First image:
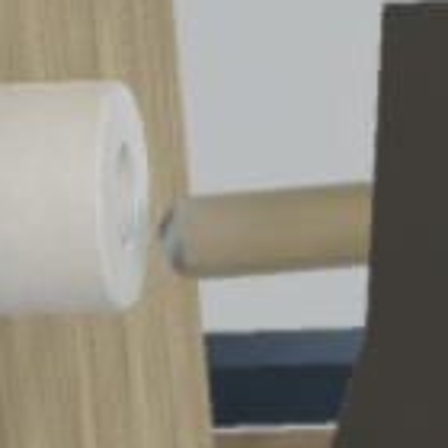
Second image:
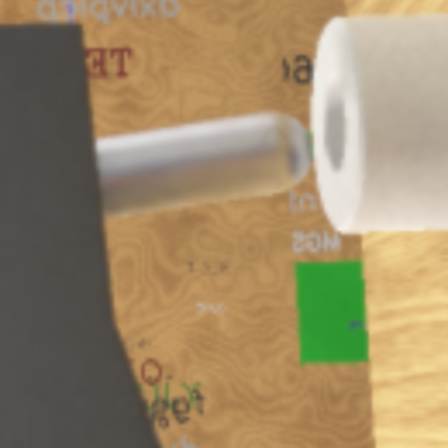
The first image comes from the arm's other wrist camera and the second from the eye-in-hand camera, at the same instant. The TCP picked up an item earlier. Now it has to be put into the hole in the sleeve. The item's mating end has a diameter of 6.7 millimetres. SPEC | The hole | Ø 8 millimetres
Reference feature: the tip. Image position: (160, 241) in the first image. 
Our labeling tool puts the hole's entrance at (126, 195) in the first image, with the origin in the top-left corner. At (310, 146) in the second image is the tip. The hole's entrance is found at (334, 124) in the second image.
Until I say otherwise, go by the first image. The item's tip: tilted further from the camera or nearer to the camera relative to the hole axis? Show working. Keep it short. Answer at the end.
Tip at (160, 241)
10 mm back along its center line: (285, 230)
If it were straight, that would be at (289, 237)
The difference has a component of 2.4 px nearer to the camera
At about 1.71 px/mm, that's 2.4 / 1.71 = 1.4 mm
Its back end leans asin(1.4 / 10) = 8° that way, so its tip points further from the camera
=> Further
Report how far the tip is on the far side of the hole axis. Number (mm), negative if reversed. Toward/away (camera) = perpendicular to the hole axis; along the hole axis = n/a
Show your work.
The first image: tip at (160, 241), hole at (126, 195)
The second image: tip at (310, 146), hole at (334, 124)
Let g be the gap along the axis, d the offset away from the first image's camera, and s the offset downward in the first image
s ≈ 3.6 mm
In the first image it looks 2.4 mm out along the axis: 0.98 g + 0.21 d = 2.4
In the second image it looks 1.7 mm across the axis (down is positive): -0.98 d + 0.19 s = 1.7
Solving: g = 2.7 mm, d = -1.0 mm
=> -1.0
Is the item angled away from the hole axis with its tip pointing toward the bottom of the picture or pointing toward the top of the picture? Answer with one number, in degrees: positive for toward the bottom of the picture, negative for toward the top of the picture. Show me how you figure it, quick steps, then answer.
Tip at (160, 241)
10 mm back along its center line: (285, 230)
If it were straight, that would be at (289, 237)
The difference has a component of 7.4 px toward the top of the picture
At about 12.98 px/mm, that's 7.4 / 12.98 = 0.6 mm
Its back end leans asin(0.6 / 10) = 3° that way, so its tip points toward the bottom of the picture
=> 3
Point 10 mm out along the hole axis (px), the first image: (255, 191)
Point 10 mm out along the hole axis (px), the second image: (214, 128)
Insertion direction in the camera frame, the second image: [1.00, -0.03, 0.03]
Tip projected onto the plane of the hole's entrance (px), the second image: (344, 145)
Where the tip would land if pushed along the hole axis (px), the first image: (124, 242)
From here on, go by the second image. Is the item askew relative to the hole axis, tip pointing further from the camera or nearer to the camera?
Nearer
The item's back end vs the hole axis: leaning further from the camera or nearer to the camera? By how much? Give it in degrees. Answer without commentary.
5° further
